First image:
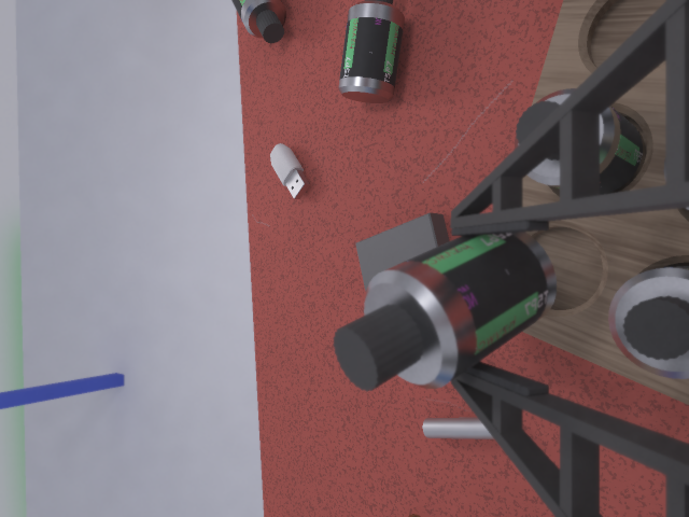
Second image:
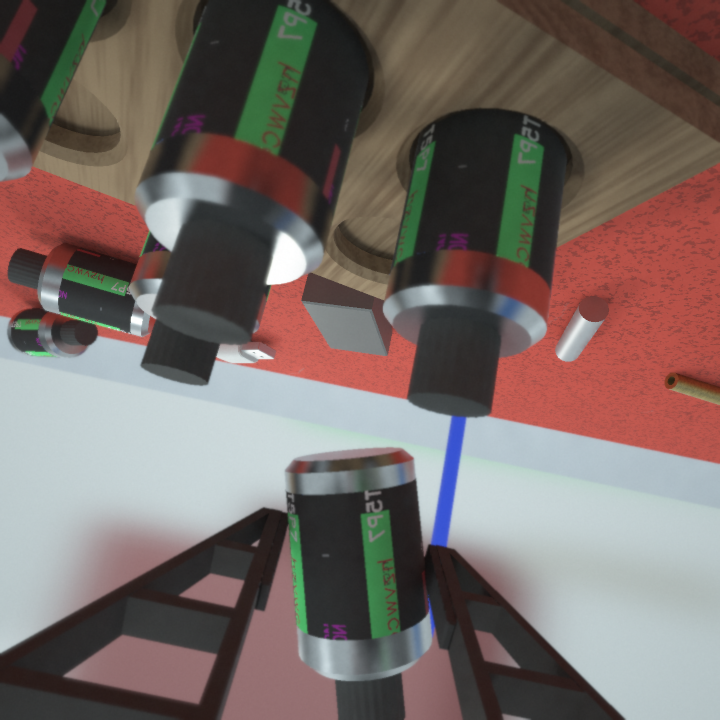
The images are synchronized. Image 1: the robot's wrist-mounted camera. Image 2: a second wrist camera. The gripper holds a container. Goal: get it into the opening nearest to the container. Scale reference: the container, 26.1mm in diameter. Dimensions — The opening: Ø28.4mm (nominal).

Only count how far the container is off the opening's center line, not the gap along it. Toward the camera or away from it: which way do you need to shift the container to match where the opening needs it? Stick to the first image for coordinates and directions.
Away
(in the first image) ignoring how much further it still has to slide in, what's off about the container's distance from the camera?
it's too close
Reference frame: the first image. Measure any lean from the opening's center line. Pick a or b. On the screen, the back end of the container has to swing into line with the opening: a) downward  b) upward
b
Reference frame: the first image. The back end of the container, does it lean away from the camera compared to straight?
Yes
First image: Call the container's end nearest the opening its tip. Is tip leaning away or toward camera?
toward
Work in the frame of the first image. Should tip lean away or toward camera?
away
